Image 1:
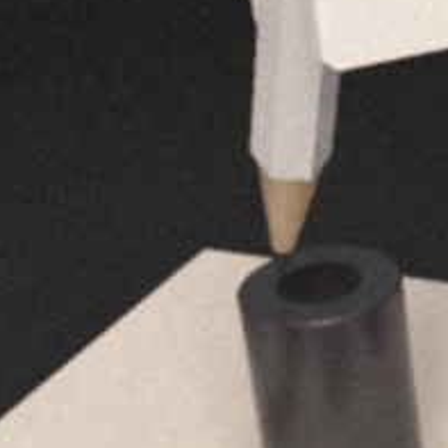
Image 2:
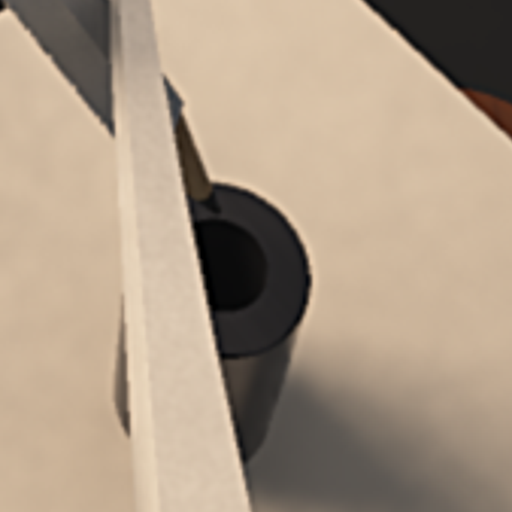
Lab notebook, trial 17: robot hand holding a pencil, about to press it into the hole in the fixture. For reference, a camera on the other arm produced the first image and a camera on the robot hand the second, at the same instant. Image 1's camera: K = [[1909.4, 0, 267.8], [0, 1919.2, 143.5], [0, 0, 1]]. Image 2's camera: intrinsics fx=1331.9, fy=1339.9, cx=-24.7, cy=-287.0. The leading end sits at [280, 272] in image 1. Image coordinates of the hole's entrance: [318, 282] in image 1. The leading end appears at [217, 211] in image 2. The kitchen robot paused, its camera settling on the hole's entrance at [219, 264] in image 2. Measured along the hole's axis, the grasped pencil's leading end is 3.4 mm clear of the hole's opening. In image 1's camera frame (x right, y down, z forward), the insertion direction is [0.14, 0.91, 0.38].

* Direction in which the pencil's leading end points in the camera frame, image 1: [-0.05, 0.68, 0.73]
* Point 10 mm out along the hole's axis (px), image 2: [227, 225]
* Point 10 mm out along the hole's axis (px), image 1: [309, 217]
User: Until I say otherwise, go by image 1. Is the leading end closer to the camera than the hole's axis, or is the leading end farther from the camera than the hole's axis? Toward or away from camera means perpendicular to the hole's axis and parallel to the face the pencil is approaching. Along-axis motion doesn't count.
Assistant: Closer
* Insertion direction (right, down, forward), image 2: [0.02, 0.75, 0.66]
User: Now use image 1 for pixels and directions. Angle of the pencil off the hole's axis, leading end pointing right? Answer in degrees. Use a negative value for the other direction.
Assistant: -9
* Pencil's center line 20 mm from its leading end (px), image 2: [157, 132]
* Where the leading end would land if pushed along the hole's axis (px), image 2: [214, 224]
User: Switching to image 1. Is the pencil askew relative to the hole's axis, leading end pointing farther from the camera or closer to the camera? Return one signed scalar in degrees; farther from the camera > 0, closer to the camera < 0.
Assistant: 25
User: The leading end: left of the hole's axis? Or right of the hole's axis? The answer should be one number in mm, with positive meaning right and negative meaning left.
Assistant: -5.0
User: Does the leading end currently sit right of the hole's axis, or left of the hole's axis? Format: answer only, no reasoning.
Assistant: Left
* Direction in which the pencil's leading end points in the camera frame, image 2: [0.46, 0.68, 0.57]
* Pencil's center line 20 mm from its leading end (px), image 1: [289, 173]
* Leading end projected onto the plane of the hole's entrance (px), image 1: [284, 294]
